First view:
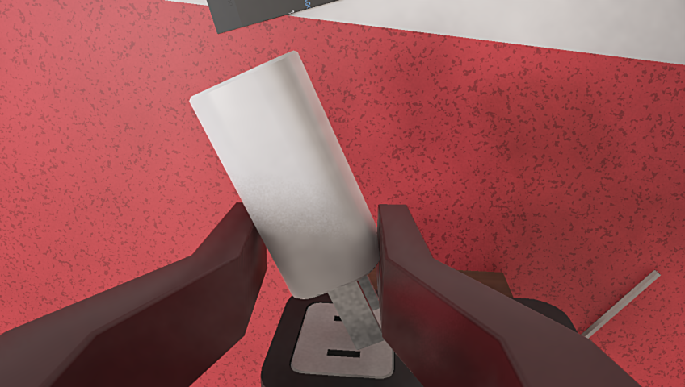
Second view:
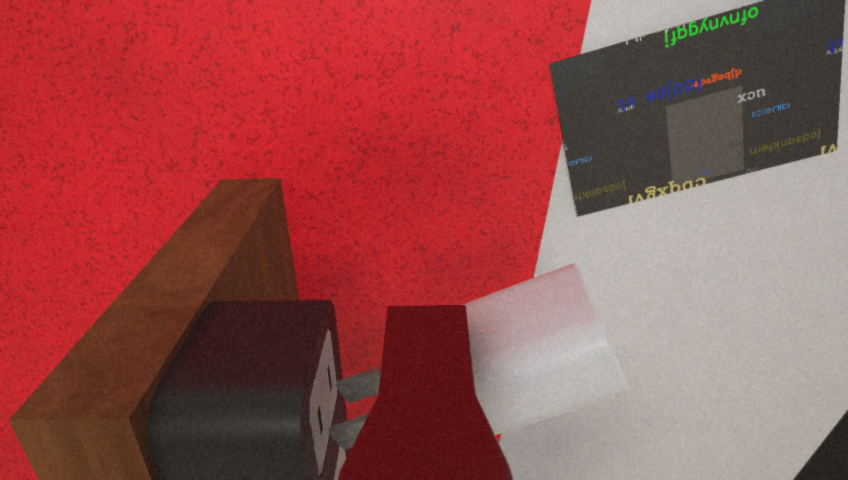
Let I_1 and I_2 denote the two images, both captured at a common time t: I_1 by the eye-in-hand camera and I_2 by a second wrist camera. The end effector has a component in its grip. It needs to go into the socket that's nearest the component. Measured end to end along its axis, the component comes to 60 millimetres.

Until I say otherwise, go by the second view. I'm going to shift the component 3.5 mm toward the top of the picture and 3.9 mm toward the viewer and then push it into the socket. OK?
No. Tilt the component's back end 16 degrees toward the bottom of the picture and 18 degrees away from the viewer, pivoting on its tip. Roll it 5 degrees clockwise, as seen from its back end. Then make that move, and push it straight in.

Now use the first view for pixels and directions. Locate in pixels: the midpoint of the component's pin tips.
[370, 326]

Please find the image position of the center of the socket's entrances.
[346, 335]

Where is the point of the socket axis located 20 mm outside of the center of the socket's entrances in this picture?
[347, 253]

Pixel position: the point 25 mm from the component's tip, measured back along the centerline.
[323, 230]

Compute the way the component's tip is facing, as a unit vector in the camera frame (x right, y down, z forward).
[0.40, 0.88, 0.27]

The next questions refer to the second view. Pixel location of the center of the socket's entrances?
[325, 398]

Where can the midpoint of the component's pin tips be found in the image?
[338, 415]

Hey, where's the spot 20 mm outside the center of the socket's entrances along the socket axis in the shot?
[417, 397]

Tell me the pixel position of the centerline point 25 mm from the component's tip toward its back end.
[441, 379]

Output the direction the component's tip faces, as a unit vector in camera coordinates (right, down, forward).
[-0.90, 0.37, 0.22]

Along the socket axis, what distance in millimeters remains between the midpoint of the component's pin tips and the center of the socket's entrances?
2.4 mm

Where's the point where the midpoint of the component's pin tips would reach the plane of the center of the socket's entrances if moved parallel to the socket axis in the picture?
[327, 415]

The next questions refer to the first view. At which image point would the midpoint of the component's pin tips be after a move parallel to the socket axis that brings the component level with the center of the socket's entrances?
[370, 336]

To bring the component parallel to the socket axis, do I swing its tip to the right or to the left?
Left
